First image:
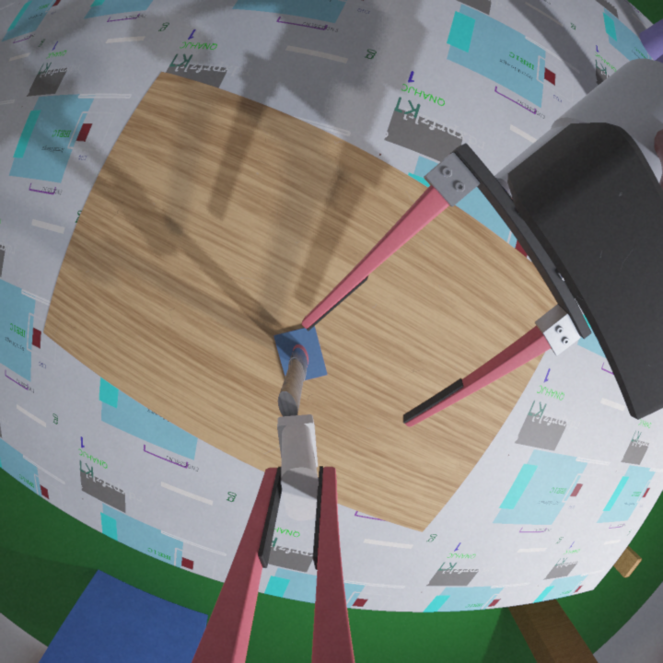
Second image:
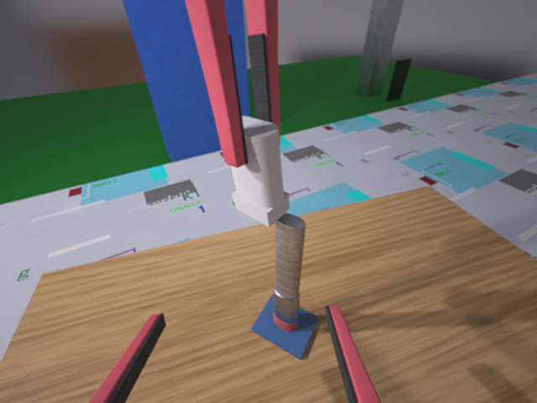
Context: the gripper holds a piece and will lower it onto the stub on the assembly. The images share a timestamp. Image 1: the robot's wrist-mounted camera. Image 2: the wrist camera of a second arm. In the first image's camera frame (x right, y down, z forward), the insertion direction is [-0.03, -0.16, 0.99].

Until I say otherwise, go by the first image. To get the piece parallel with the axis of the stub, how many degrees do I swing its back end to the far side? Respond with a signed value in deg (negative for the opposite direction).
-1
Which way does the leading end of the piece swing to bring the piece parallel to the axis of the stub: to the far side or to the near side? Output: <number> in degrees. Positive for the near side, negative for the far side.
-1
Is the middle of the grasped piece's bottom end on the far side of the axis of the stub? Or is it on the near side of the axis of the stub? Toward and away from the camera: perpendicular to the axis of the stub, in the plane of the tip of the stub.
far side
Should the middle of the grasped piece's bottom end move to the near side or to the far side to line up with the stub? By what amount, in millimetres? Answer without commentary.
near side, 13.7 mm
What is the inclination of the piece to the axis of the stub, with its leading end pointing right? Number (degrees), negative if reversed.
-6
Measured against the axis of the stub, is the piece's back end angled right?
yes
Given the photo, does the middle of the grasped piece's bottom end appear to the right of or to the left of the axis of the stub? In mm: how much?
right, 6.7 mm
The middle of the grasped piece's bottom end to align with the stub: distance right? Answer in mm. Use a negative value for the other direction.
-6.7
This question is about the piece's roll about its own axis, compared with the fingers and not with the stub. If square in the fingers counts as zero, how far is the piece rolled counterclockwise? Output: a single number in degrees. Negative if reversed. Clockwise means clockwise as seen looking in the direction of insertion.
-1
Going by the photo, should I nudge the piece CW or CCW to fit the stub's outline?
Nudge it 11° CCW.
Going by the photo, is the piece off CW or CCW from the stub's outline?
It's off 11° CW.
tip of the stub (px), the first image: (287, 407)
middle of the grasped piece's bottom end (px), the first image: (297, 437)
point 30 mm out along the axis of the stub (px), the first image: (280, 437)
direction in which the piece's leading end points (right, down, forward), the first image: [-0.12, -0.19, 0.97]
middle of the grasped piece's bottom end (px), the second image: (262, 208)
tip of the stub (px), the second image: (290, 220)
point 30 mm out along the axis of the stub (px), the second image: (293, 164)
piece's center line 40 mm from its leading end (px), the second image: (249, 132)
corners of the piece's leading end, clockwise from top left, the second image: (234, 208), (256, 191), (290, 208), (269, 227)
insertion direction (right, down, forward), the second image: [0.02, 0.78, 0.62]
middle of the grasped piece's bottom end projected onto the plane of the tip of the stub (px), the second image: (262, 210)
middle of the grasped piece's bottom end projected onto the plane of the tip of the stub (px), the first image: (297, 436)
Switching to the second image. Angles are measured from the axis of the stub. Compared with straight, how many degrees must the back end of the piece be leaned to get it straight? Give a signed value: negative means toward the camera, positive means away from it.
+3°
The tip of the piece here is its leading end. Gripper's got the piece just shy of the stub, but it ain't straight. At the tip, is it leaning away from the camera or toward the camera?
Away
